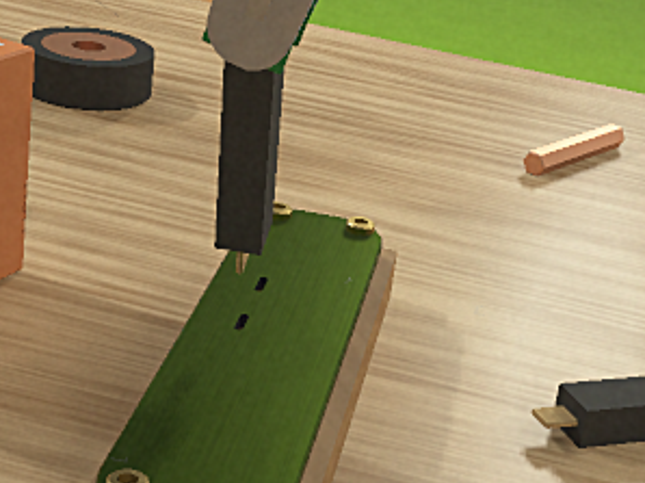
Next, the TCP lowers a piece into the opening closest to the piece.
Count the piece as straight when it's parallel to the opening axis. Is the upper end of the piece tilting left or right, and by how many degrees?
Left, 2 degrees

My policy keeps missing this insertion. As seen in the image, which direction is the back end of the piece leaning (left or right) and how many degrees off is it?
Left, 2 degrees

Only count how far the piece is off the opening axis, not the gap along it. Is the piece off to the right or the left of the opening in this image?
The left

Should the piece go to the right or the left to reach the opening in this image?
The right

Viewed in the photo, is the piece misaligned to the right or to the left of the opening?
Left

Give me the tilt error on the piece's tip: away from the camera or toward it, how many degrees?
Away from the camera, 14°

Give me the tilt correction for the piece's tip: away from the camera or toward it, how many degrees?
Toward the camera, 14°
